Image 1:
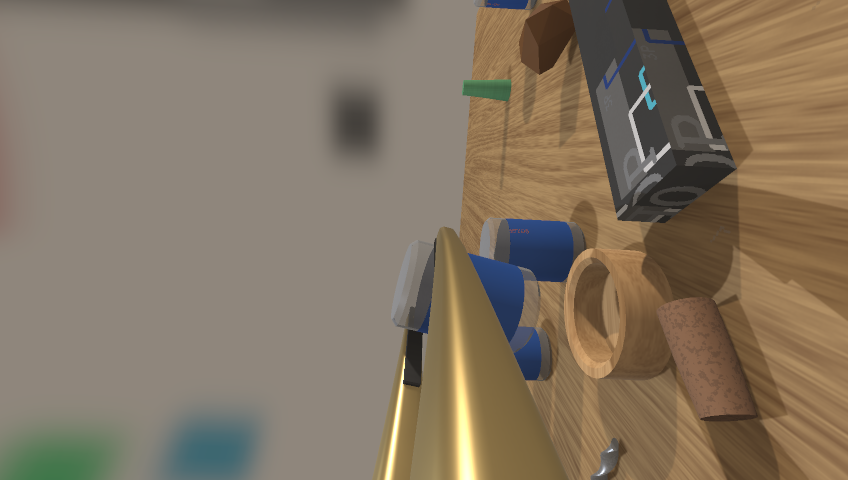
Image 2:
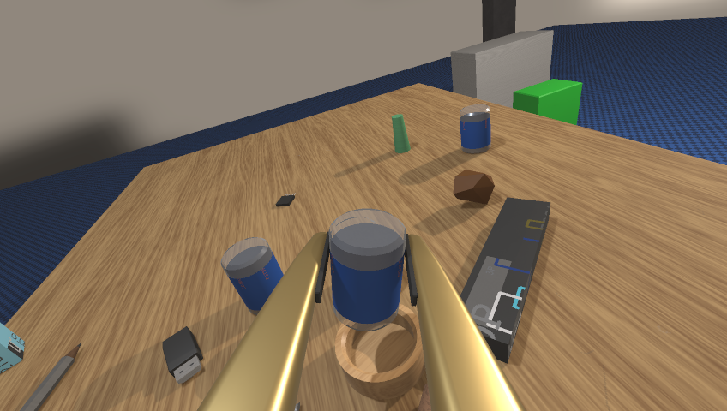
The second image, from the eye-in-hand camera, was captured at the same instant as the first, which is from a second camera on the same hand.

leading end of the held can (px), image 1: x=521, y=311

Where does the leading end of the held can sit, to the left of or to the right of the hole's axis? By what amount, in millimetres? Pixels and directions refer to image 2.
left, 1.3 mm
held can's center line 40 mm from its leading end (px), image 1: x=421, y=286
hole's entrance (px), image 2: x=378, y=336
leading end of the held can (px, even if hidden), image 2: x=365, y=305
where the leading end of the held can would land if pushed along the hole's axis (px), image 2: x=376, y=337
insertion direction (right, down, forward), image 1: [1.00, 0.05, 0.02]

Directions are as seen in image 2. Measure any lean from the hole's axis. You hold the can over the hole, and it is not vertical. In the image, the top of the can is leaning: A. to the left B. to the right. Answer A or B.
B
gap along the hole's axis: 26.0 mm
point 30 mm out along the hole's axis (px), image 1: x=511, y=307
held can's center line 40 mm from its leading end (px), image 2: x=367, y=241
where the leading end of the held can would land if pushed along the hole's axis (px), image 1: x=589, y=314
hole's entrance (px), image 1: x=589, y=311
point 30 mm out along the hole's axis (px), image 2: x=366, y=299
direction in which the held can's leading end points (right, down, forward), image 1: [0.96, 0.25, 0.13]
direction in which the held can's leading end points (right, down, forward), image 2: [-0.01, 0.85, 0.52]

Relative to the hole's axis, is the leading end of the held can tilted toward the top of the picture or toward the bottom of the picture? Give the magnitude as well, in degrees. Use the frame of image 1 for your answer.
down, 10°

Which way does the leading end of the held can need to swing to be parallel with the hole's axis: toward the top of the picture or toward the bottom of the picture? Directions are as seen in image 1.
up
